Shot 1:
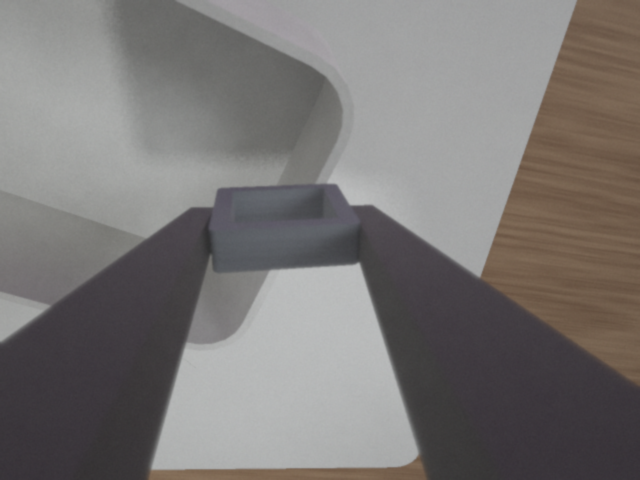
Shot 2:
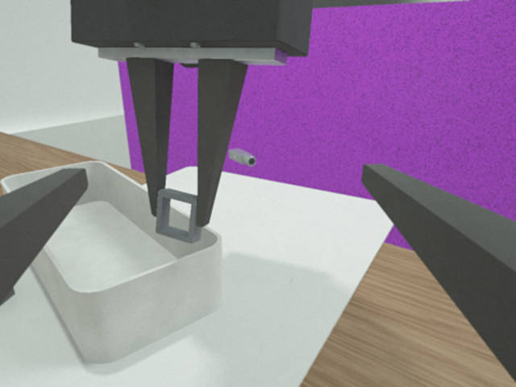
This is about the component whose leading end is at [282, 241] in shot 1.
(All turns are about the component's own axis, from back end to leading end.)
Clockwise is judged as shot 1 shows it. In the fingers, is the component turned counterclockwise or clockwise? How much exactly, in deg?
Counterclockwise, 3°

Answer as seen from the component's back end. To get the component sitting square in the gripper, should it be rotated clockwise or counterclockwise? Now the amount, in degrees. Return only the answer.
Clockwise, 3°
